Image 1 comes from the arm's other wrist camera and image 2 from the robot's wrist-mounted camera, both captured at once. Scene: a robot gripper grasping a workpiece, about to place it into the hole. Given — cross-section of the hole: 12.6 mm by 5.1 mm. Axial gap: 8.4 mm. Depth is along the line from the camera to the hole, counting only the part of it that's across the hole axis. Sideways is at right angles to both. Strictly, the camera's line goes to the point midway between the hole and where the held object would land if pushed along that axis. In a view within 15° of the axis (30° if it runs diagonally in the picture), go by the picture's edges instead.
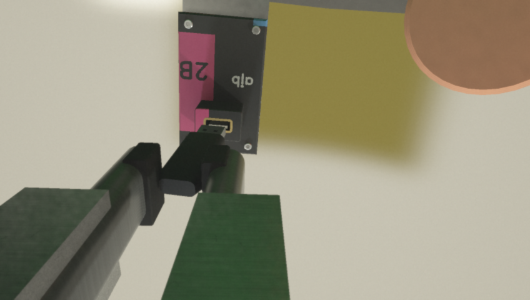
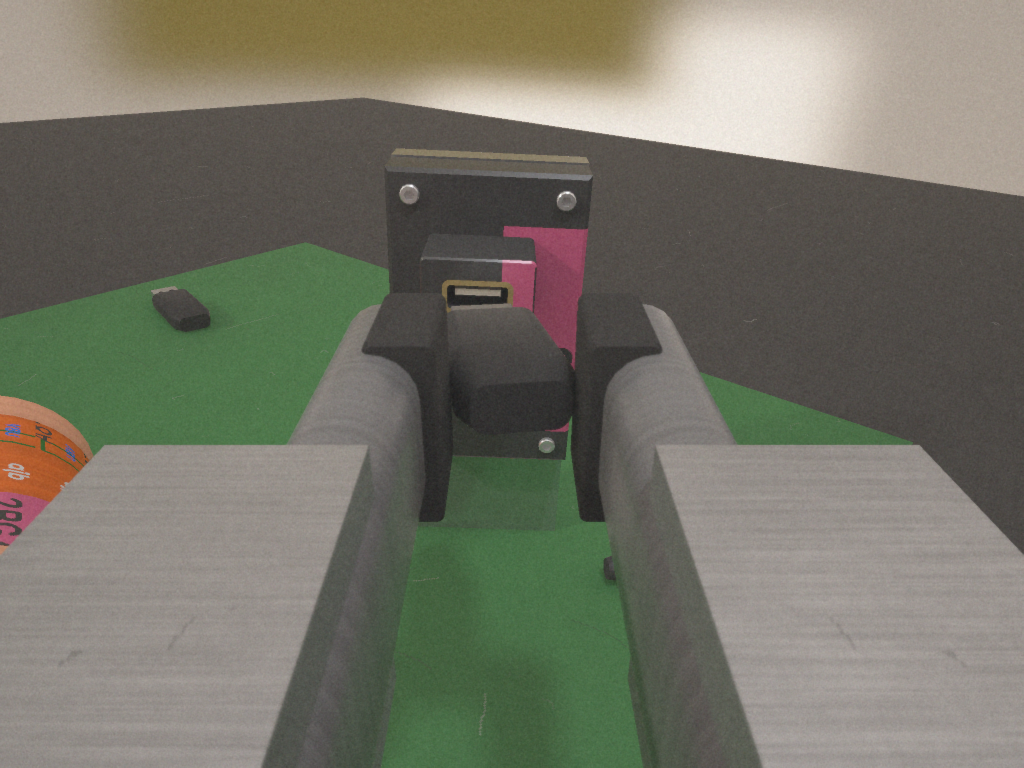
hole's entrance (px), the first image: [218, 125]
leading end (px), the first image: [213, 129]
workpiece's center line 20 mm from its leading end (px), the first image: [201, 149]
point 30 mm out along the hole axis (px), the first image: [209, 146]
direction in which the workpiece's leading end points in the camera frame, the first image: [0.15, -0.49, 0.86]
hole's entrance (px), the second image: [477, 297]
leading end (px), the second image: [481, 315]
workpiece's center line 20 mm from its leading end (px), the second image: [494, 344]
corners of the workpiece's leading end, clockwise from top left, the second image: [450, 305], [511, 303], [511, 325], [451, 328]
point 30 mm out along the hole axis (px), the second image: [469, 361]
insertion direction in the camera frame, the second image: [0.00, -0.47, 0.88]
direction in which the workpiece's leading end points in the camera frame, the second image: [-0.15, -0.34, 0.93]
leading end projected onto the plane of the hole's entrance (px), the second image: [482, 300]
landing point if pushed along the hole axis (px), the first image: [215, 124]
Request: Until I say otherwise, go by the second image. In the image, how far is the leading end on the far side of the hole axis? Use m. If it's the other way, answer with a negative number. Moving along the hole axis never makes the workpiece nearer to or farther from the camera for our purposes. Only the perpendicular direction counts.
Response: 0.0004
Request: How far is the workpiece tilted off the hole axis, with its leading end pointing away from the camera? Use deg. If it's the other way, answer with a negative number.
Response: 9
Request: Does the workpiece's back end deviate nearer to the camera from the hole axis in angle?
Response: yes
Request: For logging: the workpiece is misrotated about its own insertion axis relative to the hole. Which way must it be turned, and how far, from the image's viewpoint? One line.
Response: clockwise 3 degrees
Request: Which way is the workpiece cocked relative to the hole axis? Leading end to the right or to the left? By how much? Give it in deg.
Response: 8° left
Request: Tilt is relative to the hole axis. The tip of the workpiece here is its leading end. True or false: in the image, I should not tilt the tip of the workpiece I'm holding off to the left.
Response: True
